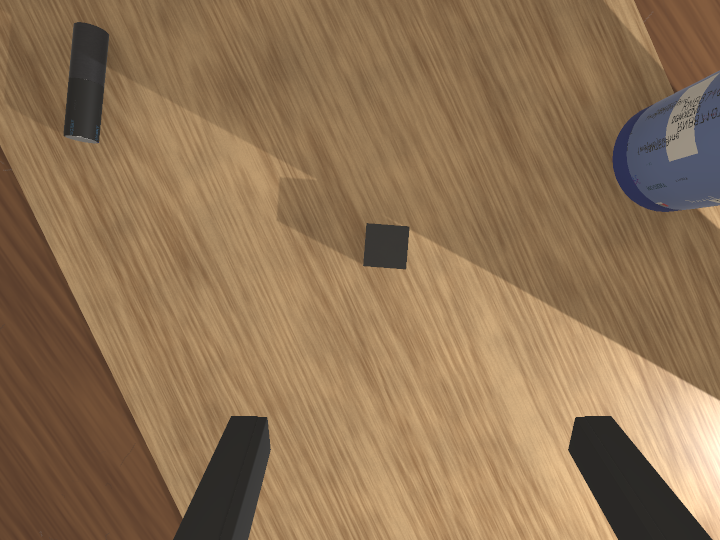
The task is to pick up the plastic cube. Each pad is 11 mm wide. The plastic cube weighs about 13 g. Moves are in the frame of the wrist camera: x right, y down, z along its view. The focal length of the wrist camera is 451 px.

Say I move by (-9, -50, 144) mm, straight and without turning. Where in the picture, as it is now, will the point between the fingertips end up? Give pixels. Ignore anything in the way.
(370, 256)

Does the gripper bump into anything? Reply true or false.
false
